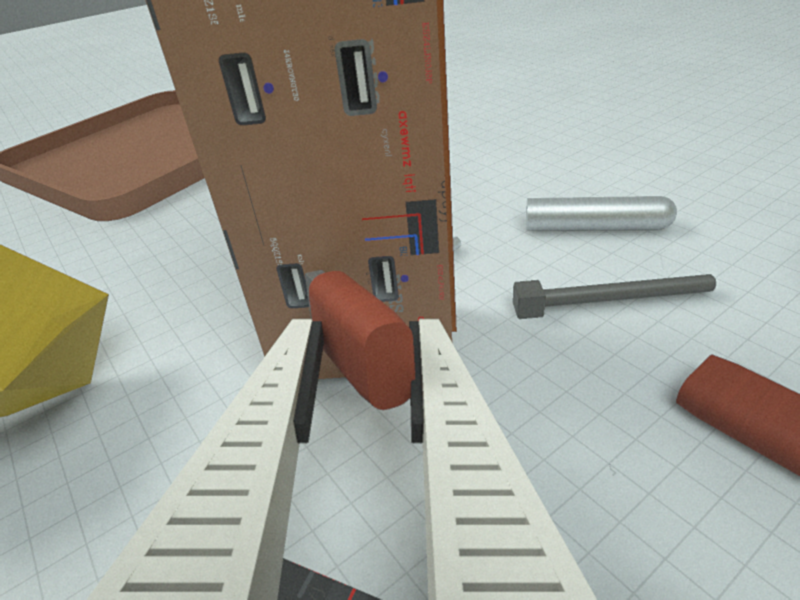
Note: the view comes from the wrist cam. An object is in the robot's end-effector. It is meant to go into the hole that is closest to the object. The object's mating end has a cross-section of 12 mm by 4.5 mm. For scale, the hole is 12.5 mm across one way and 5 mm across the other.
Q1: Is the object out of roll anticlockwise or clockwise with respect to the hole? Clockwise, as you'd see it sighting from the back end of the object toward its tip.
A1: Clockwise
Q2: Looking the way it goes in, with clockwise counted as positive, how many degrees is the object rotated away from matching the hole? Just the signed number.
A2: +5
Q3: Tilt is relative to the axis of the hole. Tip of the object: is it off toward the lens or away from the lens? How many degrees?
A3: Away from the lens, 24°
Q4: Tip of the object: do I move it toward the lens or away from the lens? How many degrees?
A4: Toward the lens, 24°
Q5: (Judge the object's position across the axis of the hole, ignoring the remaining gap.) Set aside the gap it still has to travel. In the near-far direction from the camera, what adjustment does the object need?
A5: Move it farther from the camera.
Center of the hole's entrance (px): (294, 286)
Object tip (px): (316, 293)
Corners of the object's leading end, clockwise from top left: (304, 272), (322, 269), (327, 314), (310, 318)
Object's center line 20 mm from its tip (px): (344, 321)
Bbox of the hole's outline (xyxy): [279, 265, 308, 306]
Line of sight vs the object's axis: 25°
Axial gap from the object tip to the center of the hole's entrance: 0.0040 m
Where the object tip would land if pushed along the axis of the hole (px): (318, 284)
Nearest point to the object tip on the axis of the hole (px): (291, 296)
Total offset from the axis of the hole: 0.0062 m
